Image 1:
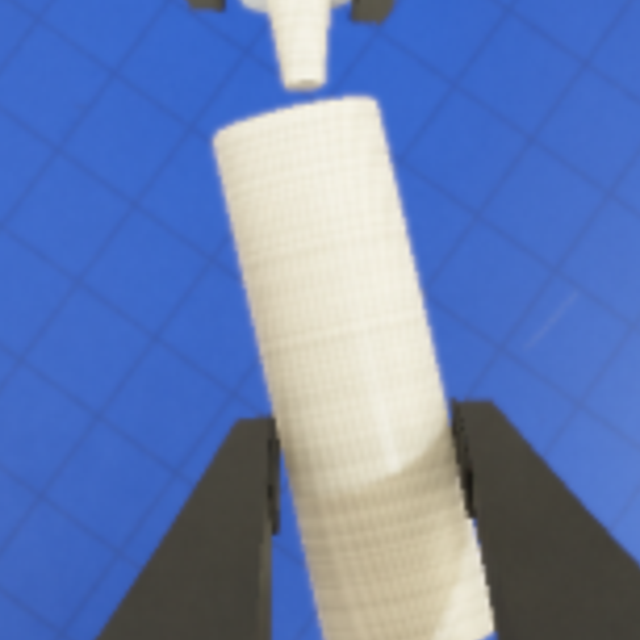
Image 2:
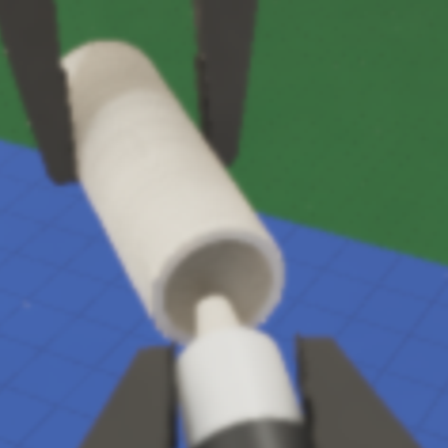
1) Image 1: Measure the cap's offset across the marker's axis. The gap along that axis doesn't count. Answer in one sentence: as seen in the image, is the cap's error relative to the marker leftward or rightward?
Its error is leftward.

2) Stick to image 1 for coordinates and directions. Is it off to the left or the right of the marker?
left

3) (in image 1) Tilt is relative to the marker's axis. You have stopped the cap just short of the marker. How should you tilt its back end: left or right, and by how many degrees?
Left, 9°

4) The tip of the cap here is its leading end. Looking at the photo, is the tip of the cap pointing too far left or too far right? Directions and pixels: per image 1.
It's pointing too far left.

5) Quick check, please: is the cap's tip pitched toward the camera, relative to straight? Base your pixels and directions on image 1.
Yes

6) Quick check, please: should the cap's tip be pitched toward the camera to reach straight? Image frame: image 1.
No

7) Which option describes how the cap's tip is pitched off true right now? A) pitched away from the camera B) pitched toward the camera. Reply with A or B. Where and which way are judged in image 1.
B
